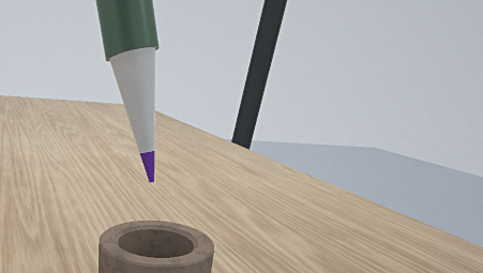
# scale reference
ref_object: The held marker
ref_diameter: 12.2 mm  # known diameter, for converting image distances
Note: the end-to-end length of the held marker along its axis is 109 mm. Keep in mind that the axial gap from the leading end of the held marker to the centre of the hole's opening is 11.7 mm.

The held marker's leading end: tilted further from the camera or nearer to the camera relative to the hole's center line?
Nearer
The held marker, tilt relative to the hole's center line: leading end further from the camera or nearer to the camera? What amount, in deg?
Nearer, 9 degrees
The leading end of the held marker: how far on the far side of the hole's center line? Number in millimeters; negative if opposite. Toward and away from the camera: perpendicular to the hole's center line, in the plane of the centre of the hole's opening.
8.1
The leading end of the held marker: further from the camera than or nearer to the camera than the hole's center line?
Further
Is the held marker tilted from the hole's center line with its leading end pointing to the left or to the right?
Right
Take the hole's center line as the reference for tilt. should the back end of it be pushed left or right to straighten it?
right
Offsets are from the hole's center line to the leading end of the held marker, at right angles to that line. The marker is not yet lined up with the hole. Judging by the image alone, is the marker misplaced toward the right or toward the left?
Toward the left
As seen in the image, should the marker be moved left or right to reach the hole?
Right
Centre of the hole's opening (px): x=155, y=240
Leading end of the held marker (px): x=151, y=182
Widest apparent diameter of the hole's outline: 76 px
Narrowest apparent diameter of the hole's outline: 30 px
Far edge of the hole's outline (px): x=156, y=226
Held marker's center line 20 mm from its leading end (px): x=138, y=96
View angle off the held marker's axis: 83 degrees
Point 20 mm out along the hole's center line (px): x=161, y=155
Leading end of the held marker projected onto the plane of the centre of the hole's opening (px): x=148, y=227
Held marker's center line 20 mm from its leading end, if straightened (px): x=157, y=94
